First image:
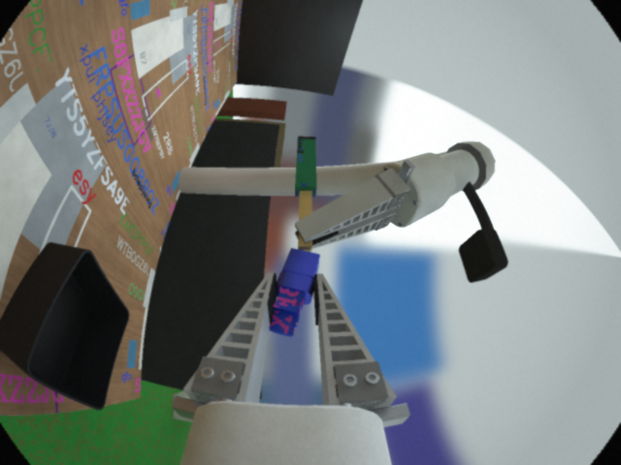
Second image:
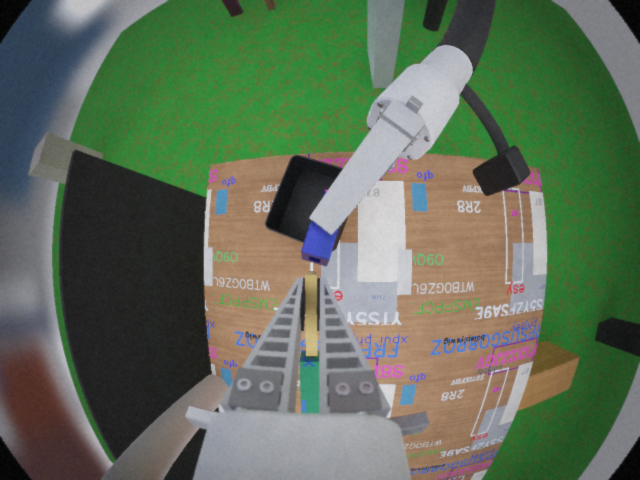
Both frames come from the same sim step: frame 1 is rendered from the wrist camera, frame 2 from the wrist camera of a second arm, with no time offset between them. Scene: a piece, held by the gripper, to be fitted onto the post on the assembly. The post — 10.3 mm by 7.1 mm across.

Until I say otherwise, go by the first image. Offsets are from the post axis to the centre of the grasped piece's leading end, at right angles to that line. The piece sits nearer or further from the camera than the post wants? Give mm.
Nearer, 1.9 mm.
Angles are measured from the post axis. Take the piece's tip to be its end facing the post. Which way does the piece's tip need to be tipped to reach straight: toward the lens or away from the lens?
Toward the lens, by 17.2°.
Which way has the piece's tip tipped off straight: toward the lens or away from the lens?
Away from the lens, by 17.2°.
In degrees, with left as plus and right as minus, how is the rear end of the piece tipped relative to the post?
+13.7°
